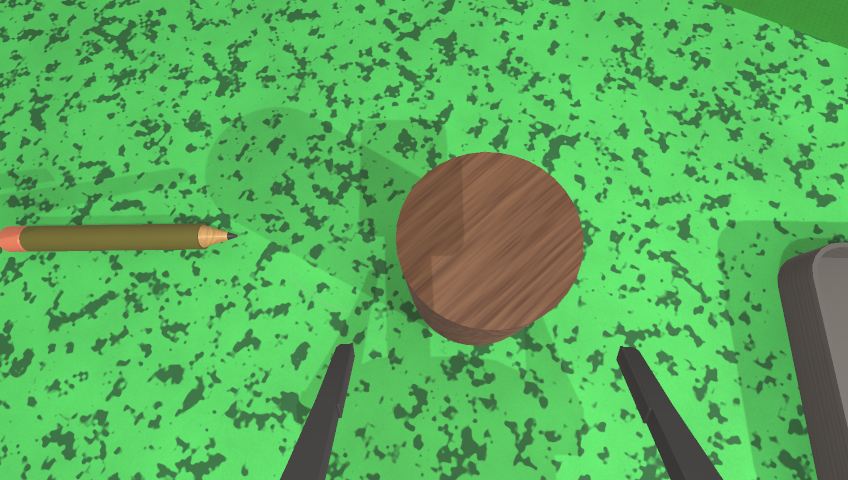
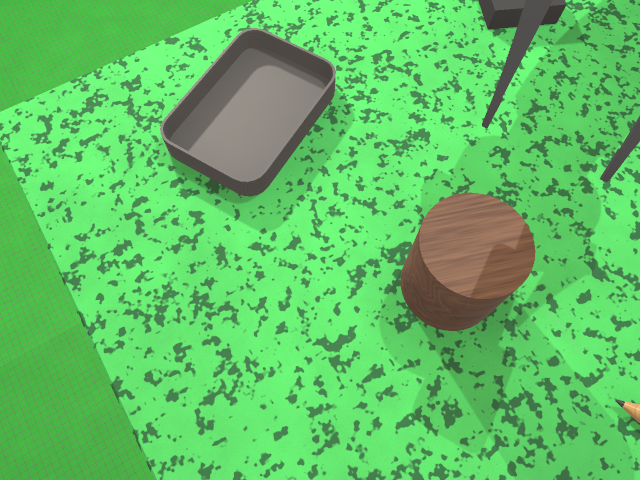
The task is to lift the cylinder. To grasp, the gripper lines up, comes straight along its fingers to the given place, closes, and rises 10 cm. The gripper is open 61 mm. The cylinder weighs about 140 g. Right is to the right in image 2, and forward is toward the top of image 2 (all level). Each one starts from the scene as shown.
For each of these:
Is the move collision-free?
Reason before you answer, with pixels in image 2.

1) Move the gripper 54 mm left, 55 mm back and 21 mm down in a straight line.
Path of the gripper's tip: [542, 153] to [437, 267]
Height above the table: 112 mm to 90 mm
Nothing is in the way.
Answer: Yes.

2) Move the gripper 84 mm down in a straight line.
Path of the gripper's tip: [542, 153] to [492, 223]
Height above the table: 112 mm to 27 mm
Nothing is in the way.
Answer: Yes.

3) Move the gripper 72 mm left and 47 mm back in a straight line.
Path of the gripper's tip: [542, 153] to [407, 237]
Height above the table: 112 mm to 112 mm
Nothing is in the way.
Answer: Yes.
